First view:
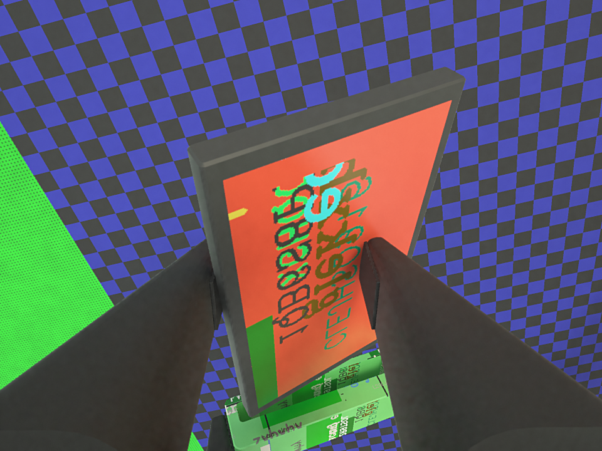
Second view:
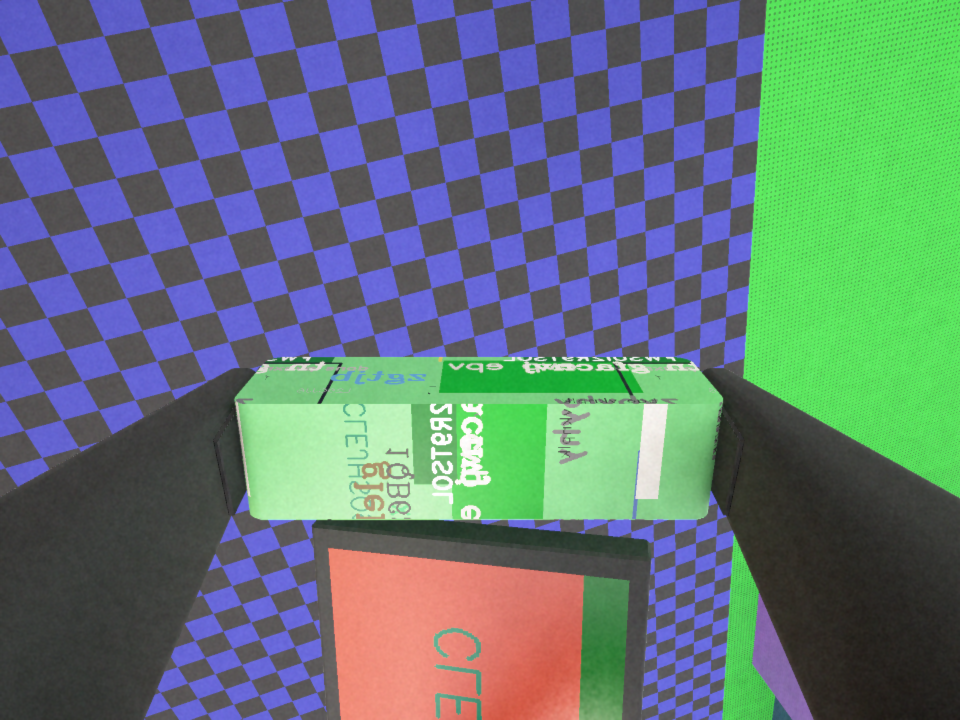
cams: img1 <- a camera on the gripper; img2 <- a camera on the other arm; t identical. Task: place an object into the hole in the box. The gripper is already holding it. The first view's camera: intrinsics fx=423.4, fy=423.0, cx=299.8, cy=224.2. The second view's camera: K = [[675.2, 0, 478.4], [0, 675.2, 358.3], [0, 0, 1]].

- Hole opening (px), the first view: (316, 386)
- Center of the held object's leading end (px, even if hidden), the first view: (319, 367)
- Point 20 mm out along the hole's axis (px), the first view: (316, 361)
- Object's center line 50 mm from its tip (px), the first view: (325, 298)
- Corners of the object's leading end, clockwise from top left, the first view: (243, 402), (378, 325), (387, 336), (250, 416)
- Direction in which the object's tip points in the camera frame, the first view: [-0.01, 0.70, 0.71]
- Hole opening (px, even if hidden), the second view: (485, 478)
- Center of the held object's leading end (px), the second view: (475, 531)
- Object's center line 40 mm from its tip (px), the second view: (477, 696)
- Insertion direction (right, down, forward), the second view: [0.00, -0.94, -0.35]
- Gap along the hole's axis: 12.8 mm
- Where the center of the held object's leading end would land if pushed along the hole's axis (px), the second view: (475, 475)
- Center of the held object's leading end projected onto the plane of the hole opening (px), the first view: (319, 383)

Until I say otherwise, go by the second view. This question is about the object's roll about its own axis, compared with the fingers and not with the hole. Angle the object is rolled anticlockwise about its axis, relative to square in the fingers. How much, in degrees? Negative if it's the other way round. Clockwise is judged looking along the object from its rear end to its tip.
+30.8

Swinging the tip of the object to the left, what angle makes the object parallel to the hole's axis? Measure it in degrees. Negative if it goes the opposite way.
-0.5

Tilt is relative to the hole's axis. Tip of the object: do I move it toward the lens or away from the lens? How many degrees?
Toward the lens, 5.5°

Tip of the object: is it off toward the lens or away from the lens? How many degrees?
Away from the lens, 5.5°

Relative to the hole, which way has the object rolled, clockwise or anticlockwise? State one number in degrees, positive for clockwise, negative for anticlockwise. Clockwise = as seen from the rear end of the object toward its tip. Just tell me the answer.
-11.8

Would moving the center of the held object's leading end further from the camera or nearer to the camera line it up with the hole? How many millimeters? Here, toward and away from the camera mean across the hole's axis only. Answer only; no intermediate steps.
Nearer, 1.0 mm

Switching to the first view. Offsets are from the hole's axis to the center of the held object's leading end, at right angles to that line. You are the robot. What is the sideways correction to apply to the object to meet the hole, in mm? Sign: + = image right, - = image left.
-1.3 mm

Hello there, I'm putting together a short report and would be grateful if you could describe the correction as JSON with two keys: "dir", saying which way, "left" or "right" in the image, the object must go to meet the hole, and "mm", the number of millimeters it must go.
{"dir": "left", "mm": 1.3}
